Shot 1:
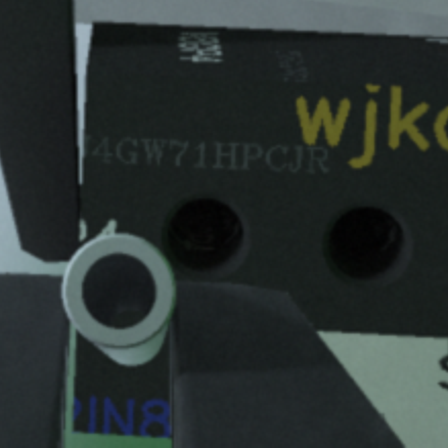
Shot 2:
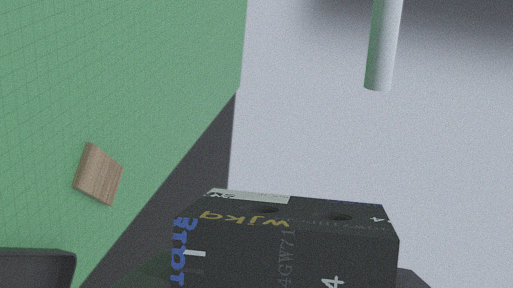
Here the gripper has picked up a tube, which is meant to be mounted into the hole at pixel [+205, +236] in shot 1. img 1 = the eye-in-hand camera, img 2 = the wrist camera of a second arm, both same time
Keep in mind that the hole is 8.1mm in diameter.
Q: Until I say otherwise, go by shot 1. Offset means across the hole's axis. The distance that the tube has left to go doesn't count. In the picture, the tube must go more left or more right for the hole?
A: More right
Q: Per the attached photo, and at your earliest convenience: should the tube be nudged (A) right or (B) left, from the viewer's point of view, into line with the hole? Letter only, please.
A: A
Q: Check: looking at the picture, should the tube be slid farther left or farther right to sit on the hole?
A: Farther right
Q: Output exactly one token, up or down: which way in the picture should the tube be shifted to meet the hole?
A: up
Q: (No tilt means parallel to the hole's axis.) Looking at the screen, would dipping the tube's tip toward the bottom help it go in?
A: No
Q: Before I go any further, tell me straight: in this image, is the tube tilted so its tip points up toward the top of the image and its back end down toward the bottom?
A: No
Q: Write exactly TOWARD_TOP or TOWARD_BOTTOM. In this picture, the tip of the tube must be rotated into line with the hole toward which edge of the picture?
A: TOWARD_TOP
